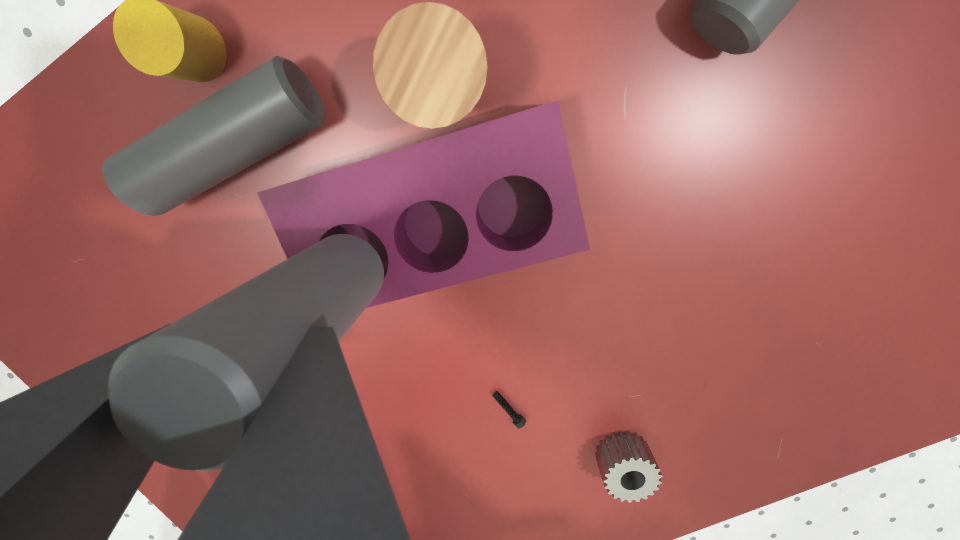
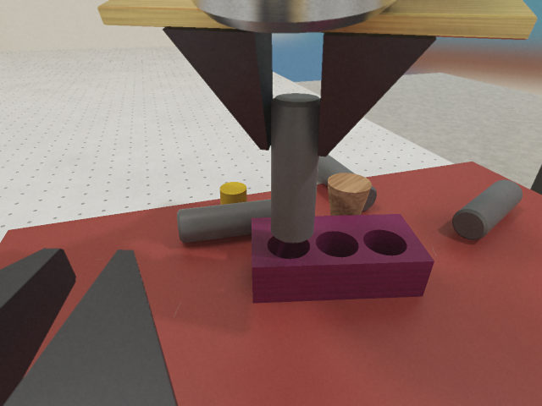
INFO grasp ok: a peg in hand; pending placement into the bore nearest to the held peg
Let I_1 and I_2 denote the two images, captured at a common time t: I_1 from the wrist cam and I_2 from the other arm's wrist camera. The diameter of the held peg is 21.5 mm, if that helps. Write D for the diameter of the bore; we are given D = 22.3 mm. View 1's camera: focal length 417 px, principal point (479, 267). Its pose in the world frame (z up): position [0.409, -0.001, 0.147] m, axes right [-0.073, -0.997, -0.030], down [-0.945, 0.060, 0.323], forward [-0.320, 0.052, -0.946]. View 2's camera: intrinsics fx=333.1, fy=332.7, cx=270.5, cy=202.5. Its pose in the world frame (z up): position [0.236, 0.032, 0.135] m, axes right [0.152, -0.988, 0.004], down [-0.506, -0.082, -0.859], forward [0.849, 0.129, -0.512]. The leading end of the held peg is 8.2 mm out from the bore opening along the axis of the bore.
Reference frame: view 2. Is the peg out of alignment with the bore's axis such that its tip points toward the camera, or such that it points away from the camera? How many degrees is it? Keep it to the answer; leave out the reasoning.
Toward, 2.2°
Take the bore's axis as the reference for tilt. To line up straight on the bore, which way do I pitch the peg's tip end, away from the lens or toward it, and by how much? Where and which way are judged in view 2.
Away from the lens, 2.2°
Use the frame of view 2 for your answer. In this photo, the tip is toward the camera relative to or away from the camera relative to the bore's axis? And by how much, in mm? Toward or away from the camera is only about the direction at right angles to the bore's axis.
Toward, 1 mm
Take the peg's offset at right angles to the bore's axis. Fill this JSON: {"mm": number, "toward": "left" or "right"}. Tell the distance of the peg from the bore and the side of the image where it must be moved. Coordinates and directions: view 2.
{"mm": 1, "toward": "left"}
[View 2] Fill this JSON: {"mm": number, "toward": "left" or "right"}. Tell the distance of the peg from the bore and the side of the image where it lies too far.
{"mm": 1, "toward": "right"}
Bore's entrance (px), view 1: (352, 259)
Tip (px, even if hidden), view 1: (348, 269)
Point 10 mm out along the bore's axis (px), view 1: (340, 270)
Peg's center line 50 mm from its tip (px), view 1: (248, 354)
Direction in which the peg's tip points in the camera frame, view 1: [0.04, -0.29, 0.96]
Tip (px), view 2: (292, 233)
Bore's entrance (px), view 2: (288, 245)
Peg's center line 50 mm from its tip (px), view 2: (295, 136)
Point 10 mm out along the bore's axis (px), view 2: (289, 229)
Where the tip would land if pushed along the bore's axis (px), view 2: (291, 245)
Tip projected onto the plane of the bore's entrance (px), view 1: (357, 260)
